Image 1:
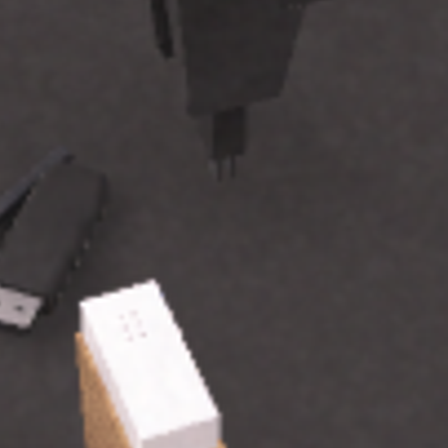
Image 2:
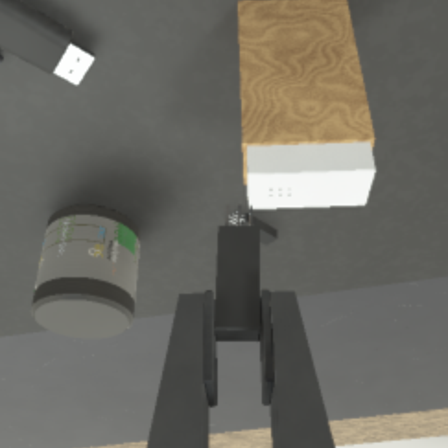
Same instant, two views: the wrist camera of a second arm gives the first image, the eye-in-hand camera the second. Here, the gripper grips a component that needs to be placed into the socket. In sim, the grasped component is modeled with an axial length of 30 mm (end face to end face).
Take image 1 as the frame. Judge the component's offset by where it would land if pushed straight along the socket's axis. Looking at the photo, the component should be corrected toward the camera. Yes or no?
Yes

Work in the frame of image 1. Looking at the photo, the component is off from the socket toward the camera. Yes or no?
No

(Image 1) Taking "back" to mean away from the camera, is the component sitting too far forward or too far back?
too far back

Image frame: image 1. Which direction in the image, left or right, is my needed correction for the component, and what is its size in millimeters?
Left, 16.6 mm

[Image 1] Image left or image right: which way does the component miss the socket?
Image right

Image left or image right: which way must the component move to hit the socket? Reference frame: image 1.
Image left
